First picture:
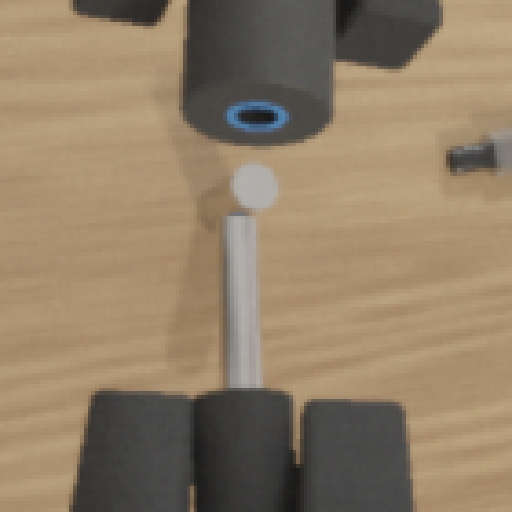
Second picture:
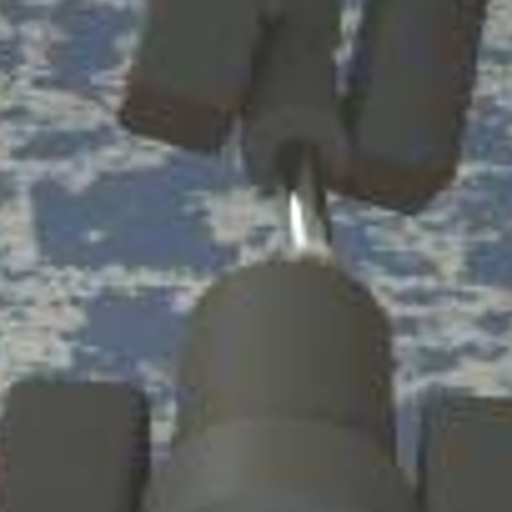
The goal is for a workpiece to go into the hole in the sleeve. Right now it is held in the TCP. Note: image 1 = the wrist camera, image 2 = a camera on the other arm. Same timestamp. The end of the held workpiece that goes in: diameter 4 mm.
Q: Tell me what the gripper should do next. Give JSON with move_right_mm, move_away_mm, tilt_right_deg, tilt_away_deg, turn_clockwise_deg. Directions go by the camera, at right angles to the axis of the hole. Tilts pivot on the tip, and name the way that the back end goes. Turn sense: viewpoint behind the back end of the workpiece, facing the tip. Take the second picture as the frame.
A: {"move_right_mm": -1.6, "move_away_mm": -0.6, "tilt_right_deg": 5, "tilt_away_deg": -1, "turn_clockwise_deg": 0}
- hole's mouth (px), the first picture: x=256, y=116
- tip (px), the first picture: x=236, y=216
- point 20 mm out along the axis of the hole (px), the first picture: x=250, y=306
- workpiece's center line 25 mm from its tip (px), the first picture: x=244, y=473
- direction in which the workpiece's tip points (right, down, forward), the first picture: [-0.01, -0.96, 0.28]
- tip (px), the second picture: x=311, y=267
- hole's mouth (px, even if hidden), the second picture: x=287, y=342
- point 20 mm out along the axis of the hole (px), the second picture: x=293, y=198
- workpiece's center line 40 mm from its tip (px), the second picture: x=280, y=42
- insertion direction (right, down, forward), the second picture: [-0.10, 0.56, -0.82]
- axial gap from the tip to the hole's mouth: 1.1 cm
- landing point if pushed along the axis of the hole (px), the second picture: x=309, y=349
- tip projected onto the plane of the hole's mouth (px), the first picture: x=240, y=116
